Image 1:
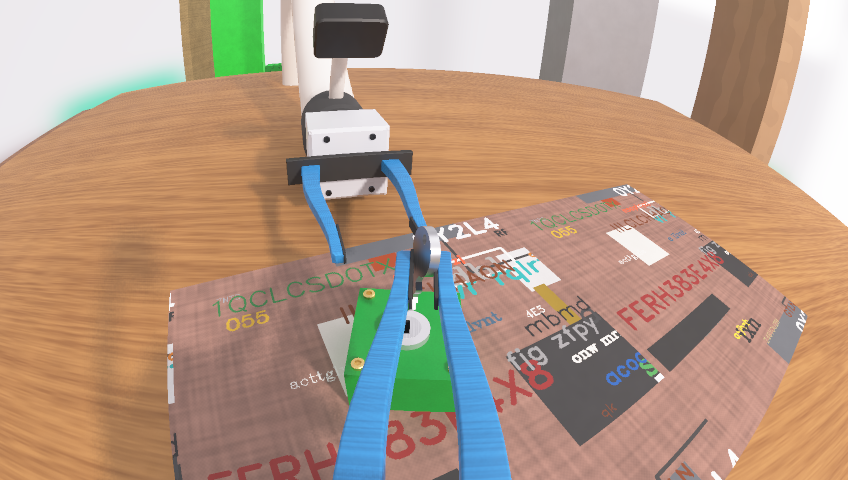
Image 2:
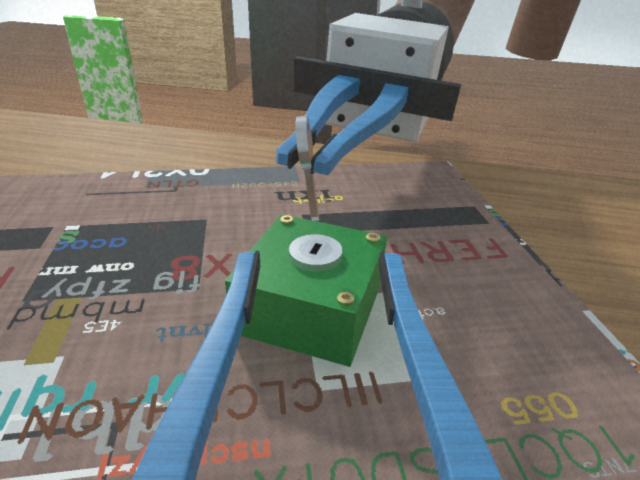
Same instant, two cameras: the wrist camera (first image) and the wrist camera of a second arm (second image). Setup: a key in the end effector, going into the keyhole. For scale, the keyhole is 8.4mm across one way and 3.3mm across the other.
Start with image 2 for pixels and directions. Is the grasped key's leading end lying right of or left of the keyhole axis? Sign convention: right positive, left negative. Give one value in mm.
-0.4
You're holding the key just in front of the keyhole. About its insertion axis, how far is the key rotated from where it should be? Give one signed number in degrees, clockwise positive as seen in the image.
-17°
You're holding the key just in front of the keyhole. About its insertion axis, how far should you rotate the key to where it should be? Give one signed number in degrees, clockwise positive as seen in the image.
+17°
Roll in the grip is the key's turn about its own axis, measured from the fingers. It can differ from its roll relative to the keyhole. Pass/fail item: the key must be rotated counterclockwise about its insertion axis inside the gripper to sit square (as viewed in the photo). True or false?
False
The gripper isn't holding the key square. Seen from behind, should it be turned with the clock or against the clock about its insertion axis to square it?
It should be turned with the clock.
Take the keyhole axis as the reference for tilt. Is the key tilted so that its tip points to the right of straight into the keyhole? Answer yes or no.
yes
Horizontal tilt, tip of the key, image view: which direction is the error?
Right
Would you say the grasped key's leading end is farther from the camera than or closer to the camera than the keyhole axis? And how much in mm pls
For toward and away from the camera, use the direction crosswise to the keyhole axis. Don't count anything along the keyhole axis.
1.8 mm farther
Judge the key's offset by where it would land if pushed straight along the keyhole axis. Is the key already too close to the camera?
No
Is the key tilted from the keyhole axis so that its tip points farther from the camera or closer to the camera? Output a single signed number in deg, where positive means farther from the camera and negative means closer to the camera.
-3
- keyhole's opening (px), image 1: x=406, y=326
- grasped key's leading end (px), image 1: x=409, y=309
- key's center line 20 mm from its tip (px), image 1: x=419, y=275
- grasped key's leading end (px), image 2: x=315, y=219
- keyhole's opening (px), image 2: x=315, y=248
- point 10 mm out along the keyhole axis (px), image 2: x=316, y=228
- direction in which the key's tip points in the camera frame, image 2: [0.12, 0.86, 0.50]
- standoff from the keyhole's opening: 13.4 mm
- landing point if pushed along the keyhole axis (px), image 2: x=314, y=246
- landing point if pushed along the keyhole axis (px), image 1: x=408, y=329
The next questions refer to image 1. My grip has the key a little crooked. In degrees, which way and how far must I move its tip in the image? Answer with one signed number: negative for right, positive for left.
-9°
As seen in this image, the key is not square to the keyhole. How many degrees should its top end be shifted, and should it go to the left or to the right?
9 degrees, to the left
